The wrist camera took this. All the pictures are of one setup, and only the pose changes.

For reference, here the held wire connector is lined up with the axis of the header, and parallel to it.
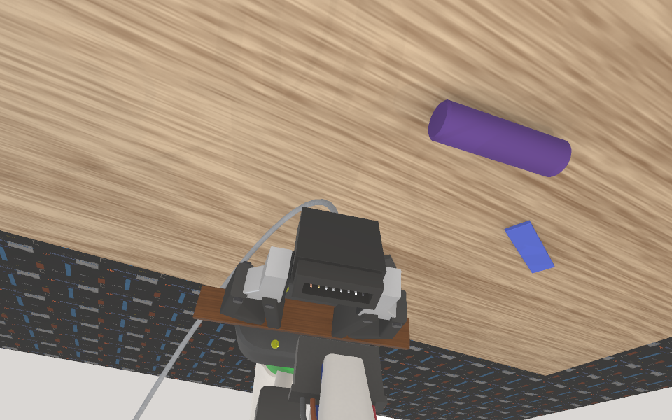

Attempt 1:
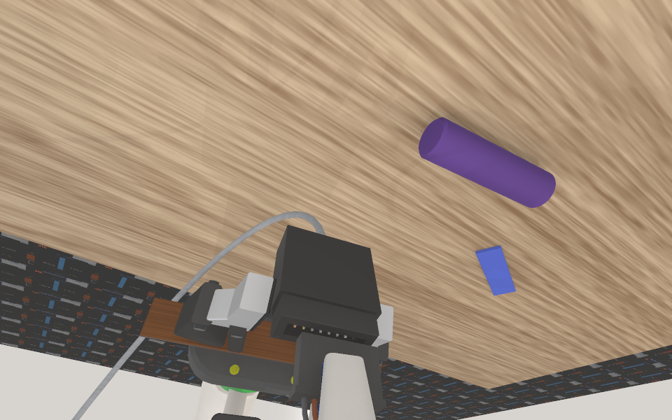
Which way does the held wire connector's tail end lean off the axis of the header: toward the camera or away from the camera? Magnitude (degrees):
6° away
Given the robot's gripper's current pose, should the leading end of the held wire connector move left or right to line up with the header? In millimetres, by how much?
4 mm left
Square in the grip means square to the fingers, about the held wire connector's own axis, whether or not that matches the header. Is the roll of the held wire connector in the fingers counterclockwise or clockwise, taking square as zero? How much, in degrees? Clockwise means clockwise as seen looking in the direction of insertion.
9° clockwise
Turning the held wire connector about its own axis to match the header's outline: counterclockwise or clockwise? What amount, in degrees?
0°

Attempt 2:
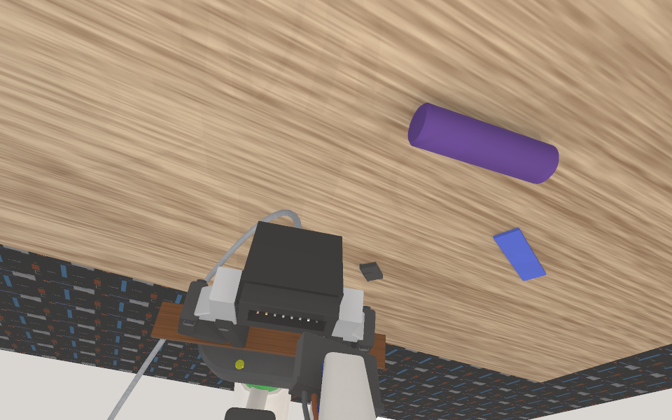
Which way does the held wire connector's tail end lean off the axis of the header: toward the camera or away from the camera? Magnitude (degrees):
4° toward
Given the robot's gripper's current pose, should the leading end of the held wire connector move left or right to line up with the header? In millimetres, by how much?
18 mm left
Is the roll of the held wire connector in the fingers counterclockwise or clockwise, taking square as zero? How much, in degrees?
14° clockwise
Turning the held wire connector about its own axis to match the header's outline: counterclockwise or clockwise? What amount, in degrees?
14° counterclockwise

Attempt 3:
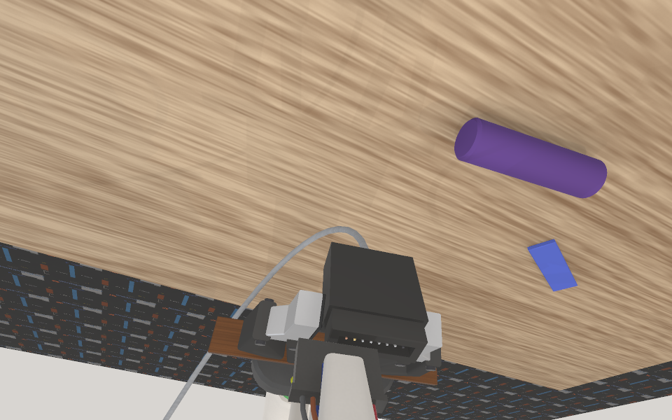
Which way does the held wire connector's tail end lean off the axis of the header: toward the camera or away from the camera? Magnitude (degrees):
6° toward
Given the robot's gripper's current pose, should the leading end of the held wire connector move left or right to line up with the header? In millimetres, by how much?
13 mm right
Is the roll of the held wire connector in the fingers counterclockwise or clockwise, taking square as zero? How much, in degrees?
0°
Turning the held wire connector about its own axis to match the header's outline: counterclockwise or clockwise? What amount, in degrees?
0°

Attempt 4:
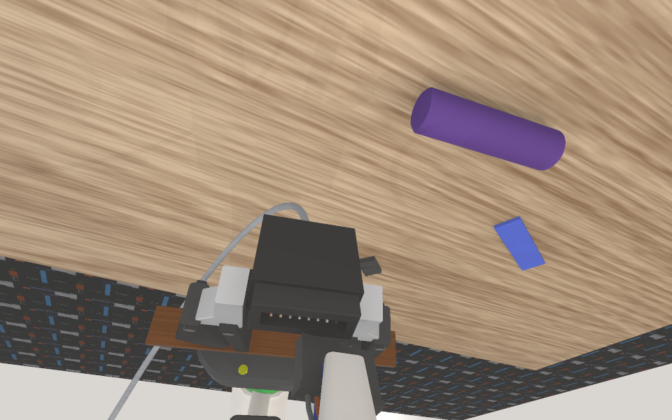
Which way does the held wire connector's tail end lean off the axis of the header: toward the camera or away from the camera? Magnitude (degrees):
2° toward
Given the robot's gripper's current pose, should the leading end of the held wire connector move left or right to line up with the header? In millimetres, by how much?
10 mm left
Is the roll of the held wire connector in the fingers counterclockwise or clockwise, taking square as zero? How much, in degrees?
16° clockwise
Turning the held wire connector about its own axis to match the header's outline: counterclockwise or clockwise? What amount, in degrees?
16° counterclockwise

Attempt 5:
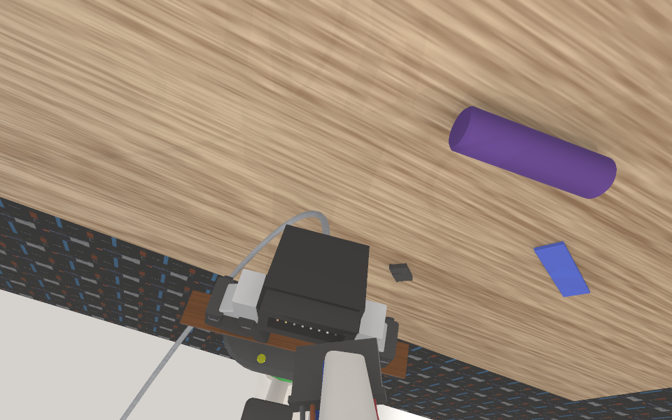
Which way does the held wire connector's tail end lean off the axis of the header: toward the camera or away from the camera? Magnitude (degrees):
3° toward
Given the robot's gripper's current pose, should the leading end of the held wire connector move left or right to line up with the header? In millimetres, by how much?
11 mm left
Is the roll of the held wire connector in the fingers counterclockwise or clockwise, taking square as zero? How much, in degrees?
24° counterclockwise
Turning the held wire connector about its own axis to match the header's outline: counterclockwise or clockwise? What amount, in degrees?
24° clockwise

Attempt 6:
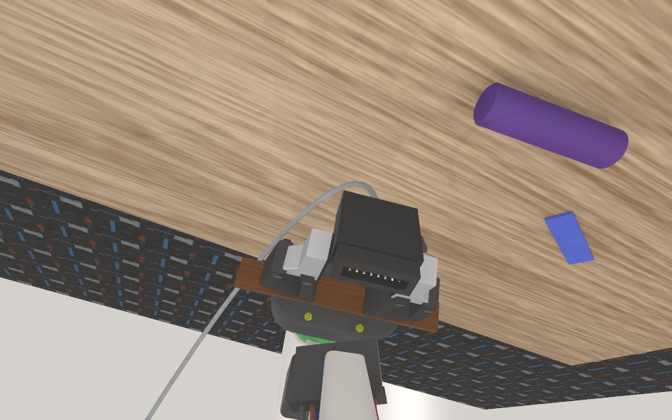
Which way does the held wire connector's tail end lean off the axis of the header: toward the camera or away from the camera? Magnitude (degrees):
5° toward
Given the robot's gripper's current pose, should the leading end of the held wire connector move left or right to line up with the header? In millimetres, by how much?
12 mm right
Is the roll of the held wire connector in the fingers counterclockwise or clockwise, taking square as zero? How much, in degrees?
24° counterclockwise
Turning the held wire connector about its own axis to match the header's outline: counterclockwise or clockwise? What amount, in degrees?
24° clockwise

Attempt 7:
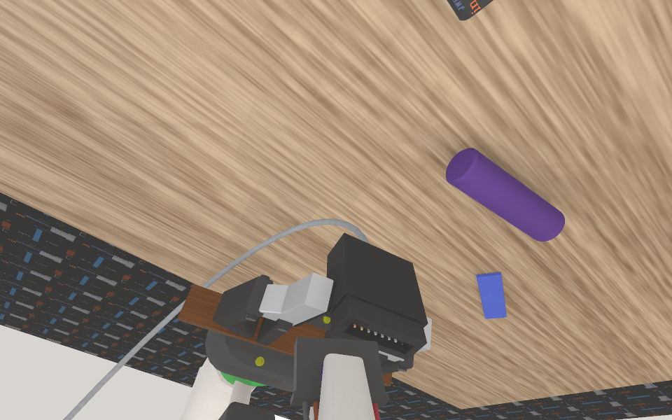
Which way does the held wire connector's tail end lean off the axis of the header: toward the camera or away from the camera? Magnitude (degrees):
7° away
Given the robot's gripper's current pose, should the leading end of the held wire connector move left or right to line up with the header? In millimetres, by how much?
15 mm right
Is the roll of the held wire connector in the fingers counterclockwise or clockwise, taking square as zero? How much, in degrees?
0°
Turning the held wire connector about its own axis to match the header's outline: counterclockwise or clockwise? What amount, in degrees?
16° clockwise
